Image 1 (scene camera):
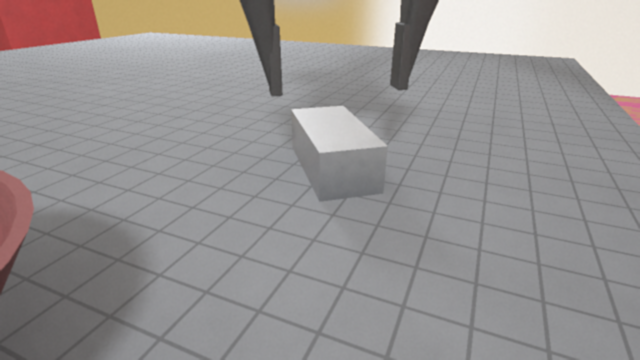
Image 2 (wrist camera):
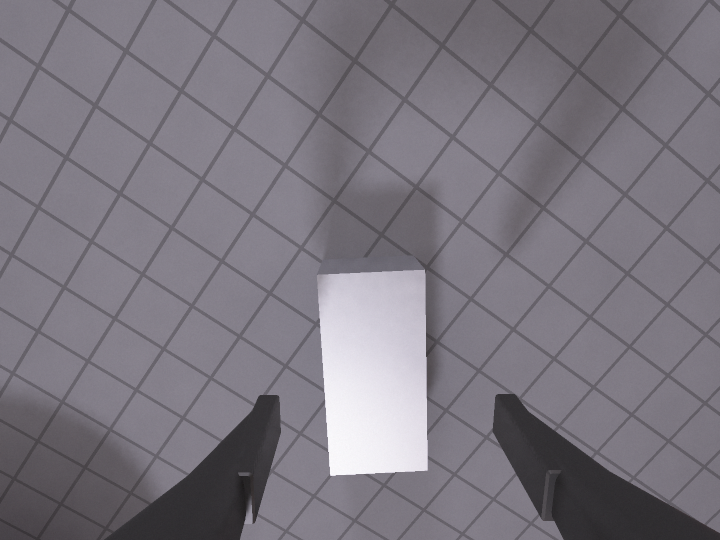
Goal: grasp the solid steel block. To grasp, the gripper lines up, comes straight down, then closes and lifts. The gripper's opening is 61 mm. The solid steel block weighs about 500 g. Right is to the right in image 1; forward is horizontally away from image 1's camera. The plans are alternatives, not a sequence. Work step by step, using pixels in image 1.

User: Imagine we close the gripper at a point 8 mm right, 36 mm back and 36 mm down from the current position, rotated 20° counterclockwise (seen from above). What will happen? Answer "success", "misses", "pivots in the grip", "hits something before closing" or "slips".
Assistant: Open fingertips: [302, 198] and [403, 168]
Their height above the table: 10 mm
Way in: clear.
The fingers overlap it by 16 mm from their tips.
They meet a corner or a slope.
That's too steep for friction to hold.
Answer: slips

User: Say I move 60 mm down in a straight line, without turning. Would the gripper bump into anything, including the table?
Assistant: Path of the gripper's tip: [339, 90] to [336, 189]
Height above the table: 46 mm to -14 mm
After 46 mm, a finger hits the table at [398, 167].
Answer: Yes
